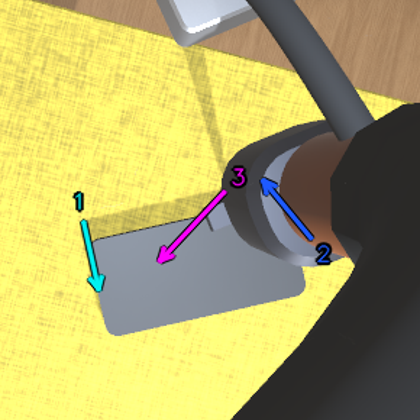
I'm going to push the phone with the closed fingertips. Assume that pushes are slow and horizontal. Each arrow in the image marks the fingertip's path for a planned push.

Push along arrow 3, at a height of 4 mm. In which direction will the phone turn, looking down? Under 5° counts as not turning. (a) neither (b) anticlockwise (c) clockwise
b
